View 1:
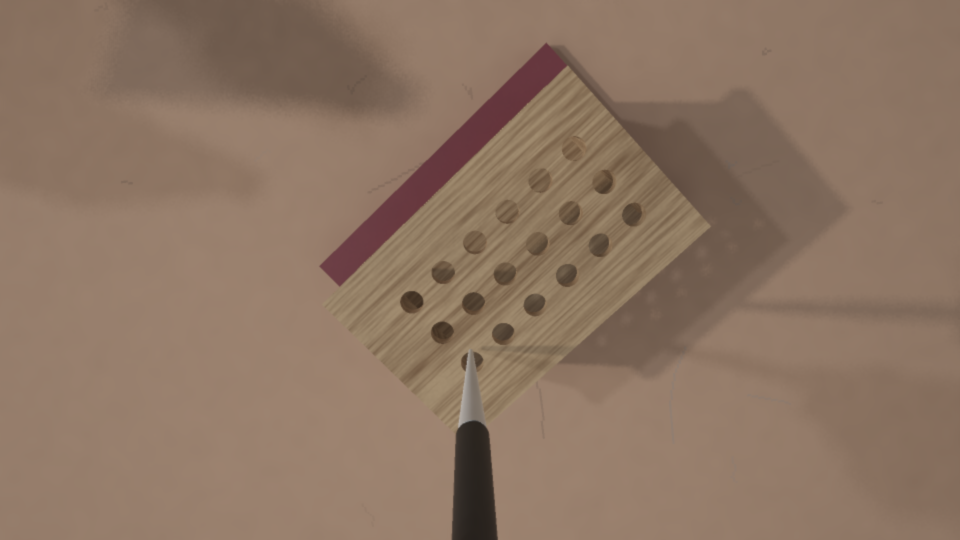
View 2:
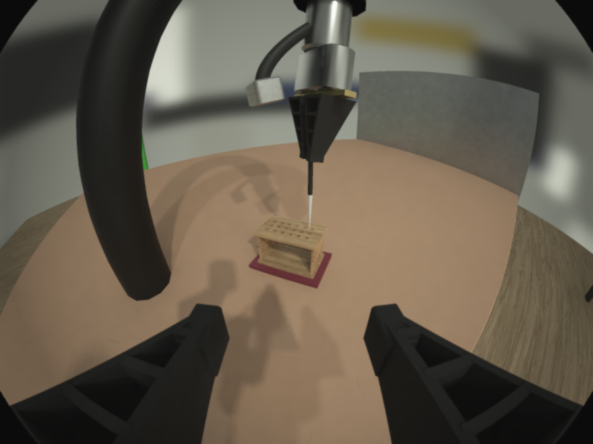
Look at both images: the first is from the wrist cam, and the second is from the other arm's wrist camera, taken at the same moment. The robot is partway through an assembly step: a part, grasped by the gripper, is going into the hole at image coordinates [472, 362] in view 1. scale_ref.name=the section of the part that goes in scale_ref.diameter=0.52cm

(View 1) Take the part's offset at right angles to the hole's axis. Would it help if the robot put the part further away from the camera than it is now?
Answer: Yes

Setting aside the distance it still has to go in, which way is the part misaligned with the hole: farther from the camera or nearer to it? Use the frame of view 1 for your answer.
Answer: Nearer

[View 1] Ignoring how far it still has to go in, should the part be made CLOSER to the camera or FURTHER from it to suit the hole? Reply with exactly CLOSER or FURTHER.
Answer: FURTHER
